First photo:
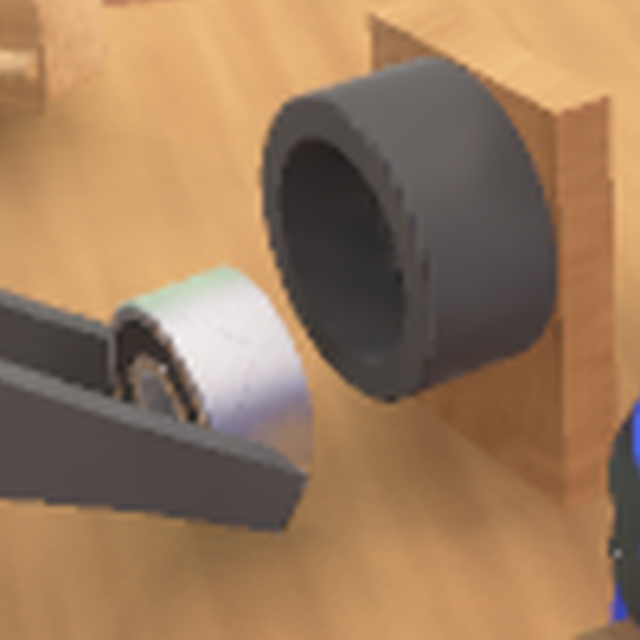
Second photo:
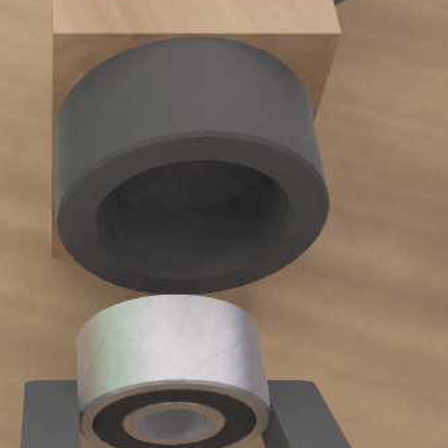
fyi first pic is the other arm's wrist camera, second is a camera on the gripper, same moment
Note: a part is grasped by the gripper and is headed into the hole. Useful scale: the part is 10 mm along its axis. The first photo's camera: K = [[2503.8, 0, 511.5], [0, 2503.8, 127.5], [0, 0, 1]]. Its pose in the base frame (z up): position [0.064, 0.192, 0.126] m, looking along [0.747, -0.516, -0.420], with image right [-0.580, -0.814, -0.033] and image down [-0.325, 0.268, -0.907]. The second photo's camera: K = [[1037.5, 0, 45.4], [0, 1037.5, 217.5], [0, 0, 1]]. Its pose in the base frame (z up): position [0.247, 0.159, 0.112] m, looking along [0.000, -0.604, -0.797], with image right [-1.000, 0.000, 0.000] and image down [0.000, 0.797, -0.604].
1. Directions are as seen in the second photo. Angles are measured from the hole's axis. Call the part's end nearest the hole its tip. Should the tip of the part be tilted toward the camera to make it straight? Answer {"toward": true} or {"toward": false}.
{"toward": false}

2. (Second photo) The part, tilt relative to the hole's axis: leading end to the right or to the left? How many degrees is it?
right, 1°

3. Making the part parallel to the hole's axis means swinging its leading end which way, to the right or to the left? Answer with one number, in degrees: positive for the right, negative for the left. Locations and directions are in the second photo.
-1

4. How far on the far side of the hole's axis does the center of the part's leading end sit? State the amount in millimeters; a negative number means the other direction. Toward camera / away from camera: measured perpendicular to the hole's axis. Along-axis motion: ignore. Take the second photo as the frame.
9.8

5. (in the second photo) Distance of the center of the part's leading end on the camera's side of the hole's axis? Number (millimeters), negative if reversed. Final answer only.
-9.8
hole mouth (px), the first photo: (340, 250)
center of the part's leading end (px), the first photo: (256, 372)
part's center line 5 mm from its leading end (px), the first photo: (207, 392)
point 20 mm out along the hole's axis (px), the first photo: (136, 321)
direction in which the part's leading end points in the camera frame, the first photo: [0.82, -0.30, 0.49]
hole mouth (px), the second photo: (191, 224)
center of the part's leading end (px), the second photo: (168, 341)
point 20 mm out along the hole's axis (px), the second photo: (210, 397)
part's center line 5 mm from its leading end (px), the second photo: (171, 383)
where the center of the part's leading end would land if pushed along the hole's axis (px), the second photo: (163, 278)
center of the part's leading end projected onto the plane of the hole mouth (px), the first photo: (335, 343)

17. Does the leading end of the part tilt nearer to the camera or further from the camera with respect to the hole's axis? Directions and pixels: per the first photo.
nearer

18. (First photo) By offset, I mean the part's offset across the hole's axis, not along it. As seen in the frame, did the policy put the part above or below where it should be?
Below

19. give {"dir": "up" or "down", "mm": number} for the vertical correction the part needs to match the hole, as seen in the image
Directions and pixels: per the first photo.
{"dir": "up", "mm": 7.5}
